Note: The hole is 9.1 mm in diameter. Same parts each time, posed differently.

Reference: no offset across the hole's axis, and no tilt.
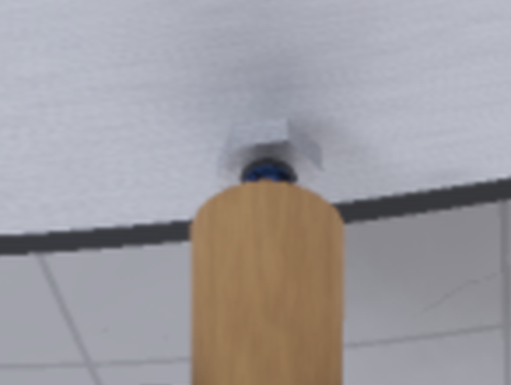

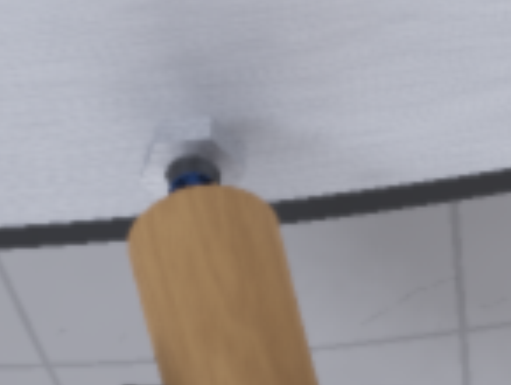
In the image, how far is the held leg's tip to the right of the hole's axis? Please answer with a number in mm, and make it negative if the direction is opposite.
-0.1

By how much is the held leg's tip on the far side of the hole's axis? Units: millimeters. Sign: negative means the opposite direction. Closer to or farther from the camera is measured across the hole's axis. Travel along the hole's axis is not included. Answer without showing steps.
0.5

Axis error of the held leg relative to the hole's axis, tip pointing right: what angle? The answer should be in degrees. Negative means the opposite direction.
-13
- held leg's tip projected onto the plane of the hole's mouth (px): (192, 179)

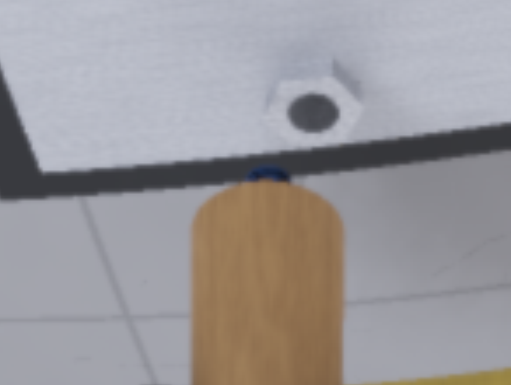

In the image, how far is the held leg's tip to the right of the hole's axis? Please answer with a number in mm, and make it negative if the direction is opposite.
-7.2

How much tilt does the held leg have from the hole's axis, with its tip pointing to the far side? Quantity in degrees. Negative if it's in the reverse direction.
0

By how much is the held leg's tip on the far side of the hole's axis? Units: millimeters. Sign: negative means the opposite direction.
-0.7

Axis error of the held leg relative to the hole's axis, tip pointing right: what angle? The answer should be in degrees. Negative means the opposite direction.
-1
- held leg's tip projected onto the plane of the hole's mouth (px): (272, 109)
